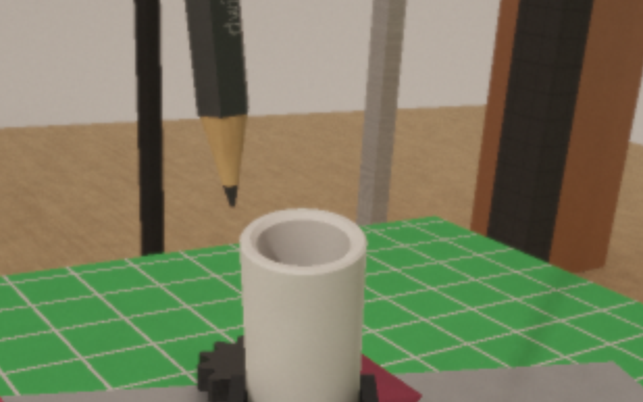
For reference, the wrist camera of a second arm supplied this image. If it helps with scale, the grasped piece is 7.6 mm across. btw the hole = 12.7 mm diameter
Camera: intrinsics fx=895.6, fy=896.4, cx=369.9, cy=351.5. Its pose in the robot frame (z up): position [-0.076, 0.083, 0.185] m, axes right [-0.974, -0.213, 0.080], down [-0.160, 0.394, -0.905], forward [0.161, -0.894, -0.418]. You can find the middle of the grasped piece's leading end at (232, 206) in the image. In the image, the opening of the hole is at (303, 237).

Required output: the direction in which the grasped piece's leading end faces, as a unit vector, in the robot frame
[-0.09, -0.07, -0.99]
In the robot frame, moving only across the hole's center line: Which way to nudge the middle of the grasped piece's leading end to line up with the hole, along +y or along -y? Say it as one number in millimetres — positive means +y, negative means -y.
4.8
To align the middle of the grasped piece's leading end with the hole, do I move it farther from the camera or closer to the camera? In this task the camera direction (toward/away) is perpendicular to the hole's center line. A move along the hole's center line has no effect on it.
closer
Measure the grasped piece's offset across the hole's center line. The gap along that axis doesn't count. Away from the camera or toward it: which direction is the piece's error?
Away from the camera.
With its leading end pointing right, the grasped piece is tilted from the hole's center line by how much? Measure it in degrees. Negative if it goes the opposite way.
3
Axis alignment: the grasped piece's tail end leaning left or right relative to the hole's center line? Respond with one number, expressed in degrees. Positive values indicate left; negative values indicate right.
3
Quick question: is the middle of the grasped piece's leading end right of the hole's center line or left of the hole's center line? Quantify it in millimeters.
9.6 mm left
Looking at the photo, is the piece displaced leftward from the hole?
Yes
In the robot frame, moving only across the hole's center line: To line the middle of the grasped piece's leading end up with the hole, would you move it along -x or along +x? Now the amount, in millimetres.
11.8 mm -x
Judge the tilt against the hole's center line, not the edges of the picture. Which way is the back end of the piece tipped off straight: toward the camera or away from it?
The back end is tipped away from the camera.
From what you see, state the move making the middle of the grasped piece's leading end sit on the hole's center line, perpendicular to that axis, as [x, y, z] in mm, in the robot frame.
[-11.8, 4.8, -1.3]
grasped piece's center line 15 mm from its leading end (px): (222, 97)
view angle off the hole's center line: 60 deg
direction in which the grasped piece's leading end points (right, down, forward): [0.02, 0.89, 0.46]
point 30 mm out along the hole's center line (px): (303, 8)
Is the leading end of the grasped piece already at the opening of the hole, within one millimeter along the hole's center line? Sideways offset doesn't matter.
yes
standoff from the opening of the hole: 0.2 mm
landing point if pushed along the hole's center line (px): (232, 207)
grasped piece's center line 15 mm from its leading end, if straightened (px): (227, 103)
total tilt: 11 deg
